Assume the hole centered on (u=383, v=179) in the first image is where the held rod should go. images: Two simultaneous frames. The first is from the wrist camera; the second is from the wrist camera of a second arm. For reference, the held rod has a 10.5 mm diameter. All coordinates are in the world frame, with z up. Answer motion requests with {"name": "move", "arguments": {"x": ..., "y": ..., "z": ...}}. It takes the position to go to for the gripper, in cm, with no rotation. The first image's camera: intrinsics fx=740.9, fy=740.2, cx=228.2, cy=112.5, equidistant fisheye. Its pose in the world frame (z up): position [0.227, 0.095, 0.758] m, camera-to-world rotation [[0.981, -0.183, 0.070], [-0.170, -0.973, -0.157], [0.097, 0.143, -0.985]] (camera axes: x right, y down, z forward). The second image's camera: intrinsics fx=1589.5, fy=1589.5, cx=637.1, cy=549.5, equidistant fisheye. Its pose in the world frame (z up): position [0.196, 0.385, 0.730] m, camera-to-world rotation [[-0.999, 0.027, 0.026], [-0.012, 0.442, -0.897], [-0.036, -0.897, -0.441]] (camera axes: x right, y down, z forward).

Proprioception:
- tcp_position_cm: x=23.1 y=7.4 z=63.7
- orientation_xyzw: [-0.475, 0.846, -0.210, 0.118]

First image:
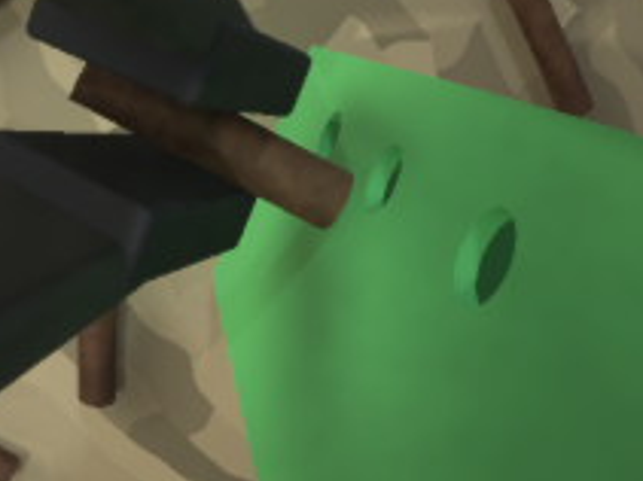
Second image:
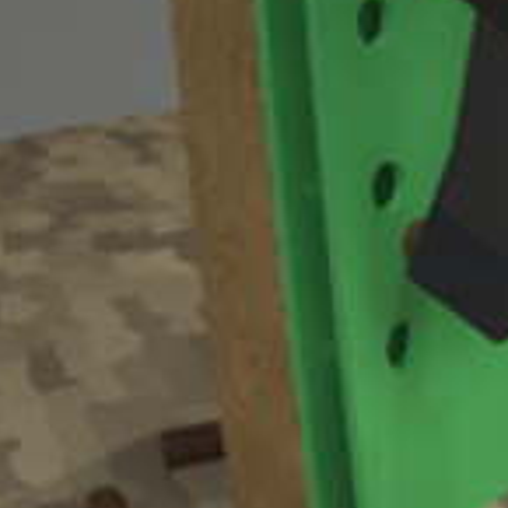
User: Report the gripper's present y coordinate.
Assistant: 7.4 cm
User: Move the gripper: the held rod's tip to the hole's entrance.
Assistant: {"name": "move", "arguments": {"x": 23.6, "y": 8.0, "z": 65.1}}
